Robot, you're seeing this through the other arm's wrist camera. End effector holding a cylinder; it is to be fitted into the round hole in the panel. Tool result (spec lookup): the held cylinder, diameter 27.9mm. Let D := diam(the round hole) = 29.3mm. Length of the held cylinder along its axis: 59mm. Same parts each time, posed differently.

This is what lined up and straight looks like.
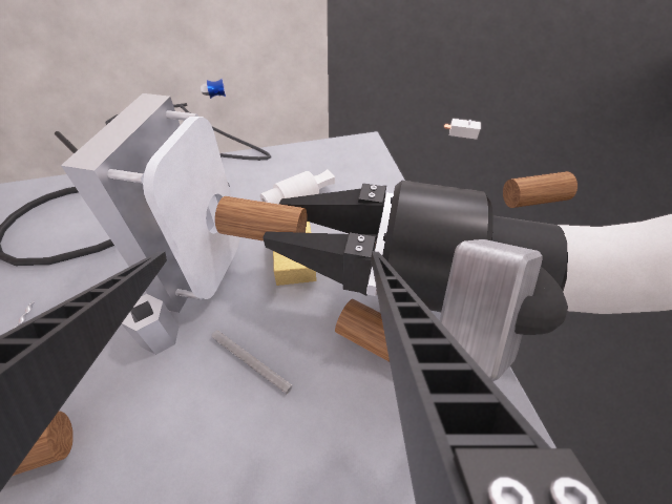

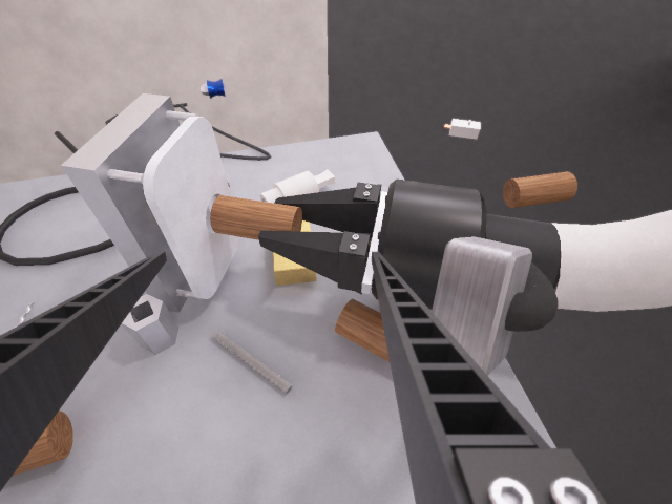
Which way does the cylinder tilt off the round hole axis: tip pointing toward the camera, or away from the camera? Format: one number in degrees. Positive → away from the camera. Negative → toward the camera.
0
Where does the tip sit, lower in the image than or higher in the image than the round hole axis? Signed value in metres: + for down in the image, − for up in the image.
0.000
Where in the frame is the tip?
[219, 214]

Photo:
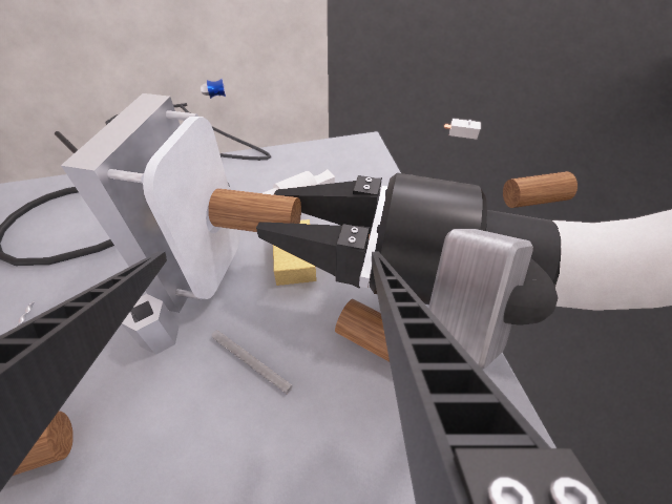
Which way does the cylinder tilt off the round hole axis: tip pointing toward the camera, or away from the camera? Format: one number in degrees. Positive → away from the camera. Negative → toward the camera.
0
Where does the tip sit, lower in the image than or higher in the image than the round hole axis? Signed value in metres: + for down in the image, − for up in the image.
-0.005
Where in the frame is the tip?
[217, 207]

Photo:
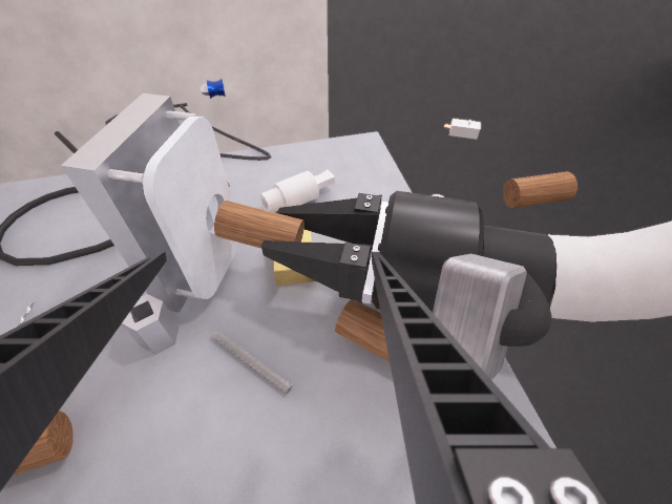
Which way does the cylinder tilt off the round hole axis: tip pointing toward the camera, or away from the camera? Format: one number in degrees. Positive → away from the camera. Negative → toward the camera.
-4
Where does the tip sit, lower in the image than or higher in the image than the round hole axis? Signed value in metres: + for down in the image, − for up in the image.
+0.003
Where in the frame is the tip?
[222, 218]
